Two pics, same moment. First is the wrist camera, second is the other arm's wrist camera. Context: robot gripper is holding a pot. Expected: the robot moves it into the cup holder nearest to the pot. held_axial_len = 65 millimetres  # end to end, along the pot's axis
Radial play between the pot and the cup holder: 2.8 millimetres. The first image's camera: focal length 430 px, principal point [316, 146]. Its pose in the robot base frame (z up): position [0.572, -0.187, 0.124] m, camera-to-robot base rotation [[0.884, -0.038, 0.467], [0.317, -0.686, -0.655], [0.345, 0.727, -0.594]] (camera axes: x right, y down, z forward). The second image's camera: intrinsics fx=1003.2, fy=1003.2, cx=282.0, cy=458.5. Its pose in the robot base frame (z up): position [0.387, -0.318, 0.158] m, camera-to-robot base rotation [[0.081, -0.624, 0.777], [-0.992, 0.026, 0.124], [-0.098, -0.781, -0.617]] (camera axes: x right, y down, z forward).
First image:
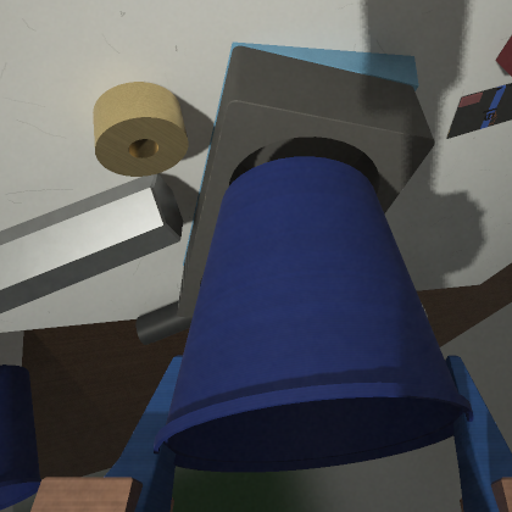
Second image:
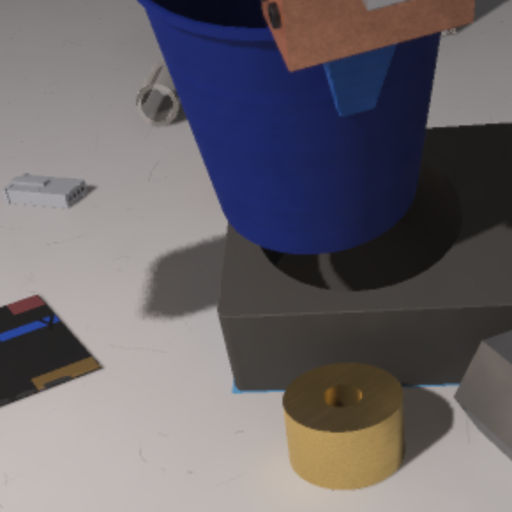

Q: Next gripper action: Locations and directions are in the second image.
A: Move the pot 10 mm to the right and 5 mm away from the viewer. Then slide it straight in.
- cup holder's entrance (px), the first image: [305, 190]
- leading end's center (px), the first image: [299, 209]
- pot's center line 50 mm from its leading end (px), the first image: [311, 372]
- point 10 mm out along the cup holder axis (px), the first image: [306, 212]
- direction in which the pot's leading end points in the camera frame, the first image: [-0.09, -0.71, 0.70]
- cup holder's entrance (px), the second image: [358, 216]
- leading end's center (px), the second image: [317, 185]
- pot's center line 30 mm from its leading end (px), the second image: [306, 82]
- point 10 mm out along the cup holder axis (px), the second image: [356, 187]
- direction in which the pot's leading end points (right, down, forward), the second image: [0.11, 0.58, 0.81]
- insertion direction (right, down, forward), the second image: [0.12, 0.58, 0.81]
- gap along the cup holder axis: 16 mm
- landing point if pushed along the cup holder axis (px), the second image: [323, 233]
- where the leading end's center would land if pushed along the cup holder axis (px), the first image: [297, 172]
